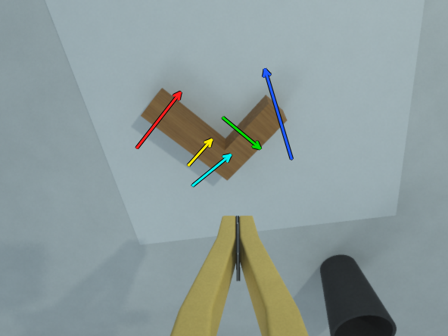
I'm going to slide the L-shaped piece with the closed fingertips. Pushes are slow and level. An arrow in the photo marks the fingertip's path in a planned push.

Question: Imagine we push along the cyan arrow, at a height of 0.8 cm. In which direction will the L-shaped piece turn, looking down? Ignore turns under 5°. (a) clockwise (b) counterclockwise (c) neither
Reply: b
